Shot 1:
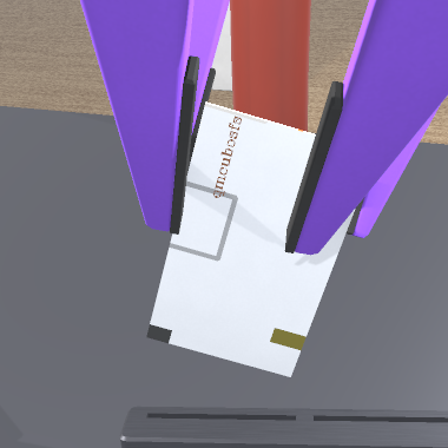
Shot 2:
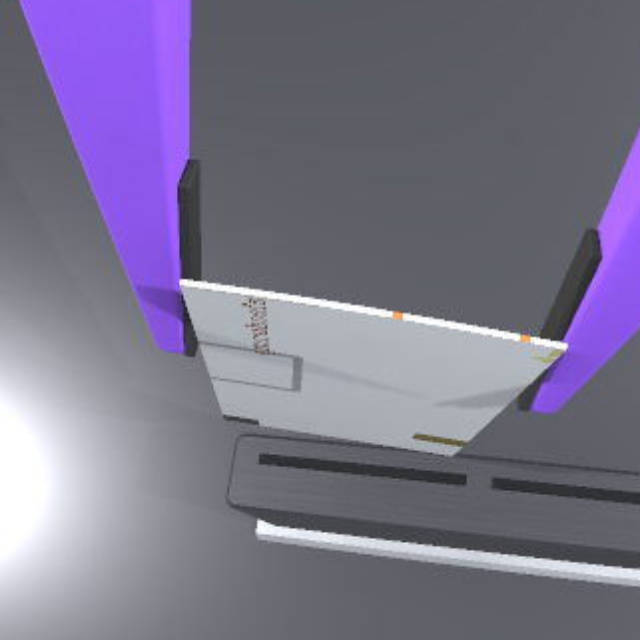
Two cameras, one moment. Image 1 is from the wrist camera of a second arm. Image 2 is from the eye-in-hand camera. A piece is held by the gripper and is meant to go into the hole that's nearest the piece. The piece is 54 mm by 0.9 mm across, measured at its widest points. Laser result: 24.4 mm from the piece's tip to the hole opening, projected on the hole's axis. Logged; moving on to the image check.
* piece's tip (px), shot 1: [219, 357]
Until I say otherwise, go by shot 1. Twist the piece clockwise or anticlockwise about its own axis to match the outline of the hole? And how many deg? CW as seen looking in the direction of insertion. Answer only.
0.0°
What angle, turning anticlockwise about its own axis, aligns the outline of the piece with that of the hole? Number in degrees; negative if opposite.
0.0
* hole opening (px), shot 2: [359, 469]
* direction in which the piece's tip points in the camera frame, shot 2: [-0.07, 0.15, 0.99]
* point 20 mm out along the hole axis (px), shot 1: [217, 371]
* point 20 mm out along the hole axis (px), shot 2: [340, 452]
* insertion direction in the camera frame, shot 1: [0.05, 0.87, 0.49]
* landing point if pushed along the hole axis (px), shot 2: [362, 458]
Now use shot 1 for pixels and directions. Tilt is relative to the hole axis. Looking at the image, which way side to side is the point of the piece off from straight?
Left
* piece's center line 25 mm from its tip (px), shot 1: [237, 298]
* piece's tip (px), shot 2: [339, 436]
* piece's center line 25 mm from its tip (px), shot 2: [346, 412]
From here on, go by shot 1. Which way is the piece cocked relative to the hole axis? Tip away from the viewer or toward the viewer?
away
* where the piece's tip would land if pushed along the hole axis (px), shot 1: [222, 412]
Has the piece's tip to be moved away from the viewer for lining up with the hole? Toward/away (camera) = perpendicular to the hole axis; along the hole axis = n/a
no
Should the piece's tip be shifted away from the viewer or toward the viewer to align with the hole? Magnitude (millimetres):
2.9 mm toward
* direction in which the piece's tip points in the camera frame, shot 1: [-0.26, 0.83, 0.49]
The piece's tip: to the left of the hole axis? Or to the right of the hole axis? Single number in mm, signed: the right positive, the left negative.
0.7
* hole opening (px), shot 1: [220, 416]
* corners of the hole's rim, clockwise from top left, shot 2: [259, 453], [467, 474], [465, 486], [258, 464]
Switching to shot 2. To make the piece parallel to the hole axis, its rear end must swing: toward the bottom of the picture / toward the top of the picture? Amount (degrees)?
2.5° up
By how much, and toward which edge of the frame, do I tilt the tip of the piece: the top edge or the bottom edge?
2.5° toward the bottom edge
